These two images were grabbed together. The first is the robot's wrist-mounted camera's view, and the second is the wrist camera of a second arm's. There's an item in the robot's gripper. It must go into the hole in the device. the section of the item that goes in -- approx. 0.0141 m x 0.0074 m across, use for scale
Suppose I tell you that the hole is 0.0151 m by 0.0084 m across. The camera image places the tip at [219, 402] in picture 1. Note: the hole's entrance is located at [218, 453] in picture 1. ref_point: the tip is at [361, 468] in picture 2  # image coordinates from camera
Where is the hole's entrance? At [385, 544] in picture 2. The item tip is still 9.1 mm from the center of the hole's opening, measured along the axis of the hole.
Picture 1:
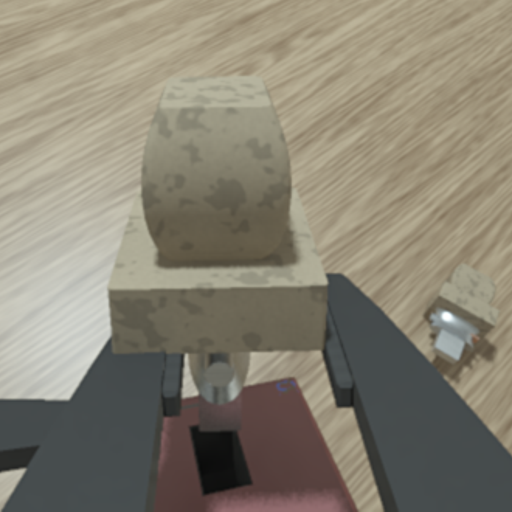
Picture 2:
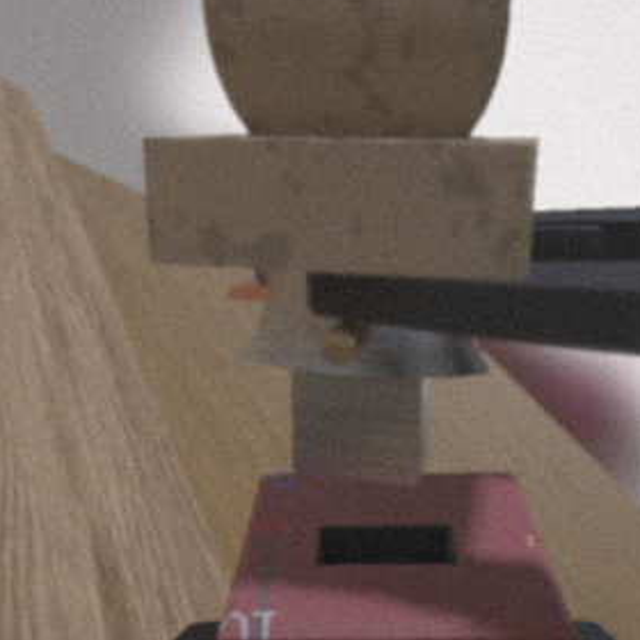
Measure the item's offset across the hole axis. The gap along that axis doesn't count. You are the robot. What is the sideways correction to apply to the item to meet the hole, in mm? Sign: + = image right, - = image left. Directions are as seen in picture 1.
-0.8 mm

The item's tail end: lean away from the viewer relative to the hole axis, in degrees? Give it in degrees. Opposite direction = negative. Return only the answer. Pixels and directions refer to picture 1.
-1

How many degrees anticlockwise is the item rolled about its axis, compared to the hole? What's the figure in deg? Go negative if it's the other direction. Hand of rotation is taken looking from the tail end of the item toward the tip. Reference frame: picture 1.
-11

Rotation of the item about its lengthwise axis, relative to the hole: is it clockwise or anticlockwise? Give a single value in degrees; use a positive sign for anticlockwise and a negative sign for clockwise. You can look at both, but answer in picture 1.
-11

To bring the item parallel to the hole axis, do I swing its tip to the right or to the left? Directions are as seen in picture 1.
Right

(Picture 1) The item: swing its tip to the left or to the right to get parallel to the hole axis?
Right

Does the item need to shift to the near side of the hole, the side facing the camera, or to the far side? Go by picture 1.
near

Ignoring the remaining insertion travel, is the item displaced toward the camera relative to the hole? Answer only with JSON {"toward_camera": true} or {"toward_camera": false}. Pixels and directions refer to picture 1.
{"toward_camera": false}
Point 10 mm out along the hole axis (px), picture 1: [216, 410]
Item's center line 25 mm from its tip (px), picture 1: [218, 286]
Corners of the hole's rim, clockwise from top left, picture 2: [322, 526], [447, 526], [454, 562], [318, 563]
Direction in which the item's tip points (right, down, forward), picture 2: [-0.01, 0.95, 0.31]
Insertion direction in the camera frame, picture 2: [0.01, 0.94, 0.34]
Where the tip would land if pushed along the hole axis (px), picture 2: [362, 539]
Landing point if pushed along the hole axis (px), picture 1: [222, 440]

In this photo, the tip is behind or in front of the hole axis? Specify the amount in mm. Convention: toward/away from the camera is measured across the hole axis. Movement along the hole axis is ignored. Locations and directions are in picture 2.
Behind, 1.2 mm
